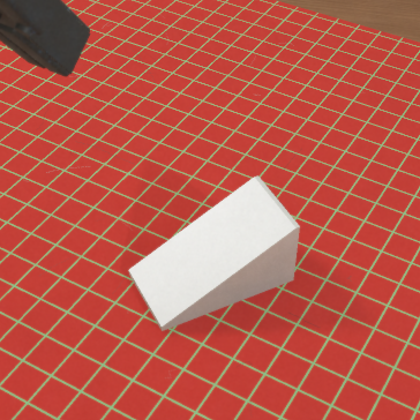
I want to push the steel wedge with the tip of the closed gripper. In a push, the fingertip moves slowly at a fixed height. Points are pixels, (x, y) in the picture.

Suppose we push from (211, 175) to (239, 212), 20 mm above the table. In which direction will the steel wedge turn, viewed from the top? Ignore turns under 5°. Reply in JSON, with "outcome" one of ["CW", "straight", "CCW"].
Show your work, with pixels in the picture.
In the picture, it goes mostly down.
The center of mass is at (229, 252). Projected to the push's height, it's at (229, 239).
The push's line passes right of the center of mass.
Pushing down, right of the center of mass, turns it clockwise.
Answer: {"outcome": "CW"}
